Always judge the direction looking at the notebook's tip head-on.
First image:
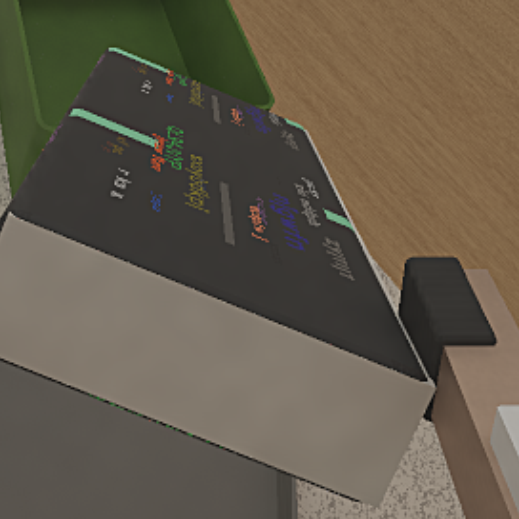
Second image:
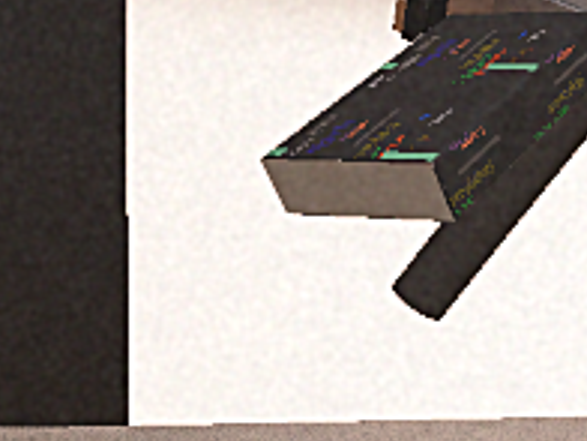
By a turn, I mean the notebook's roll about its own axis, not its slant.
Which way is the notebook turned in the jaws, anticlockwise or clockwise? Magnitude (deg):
Anticlockwise, 23.0 deg
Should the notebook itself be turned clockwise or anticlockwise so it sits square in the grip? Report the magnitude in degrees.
Clockwise, 23.0 deg
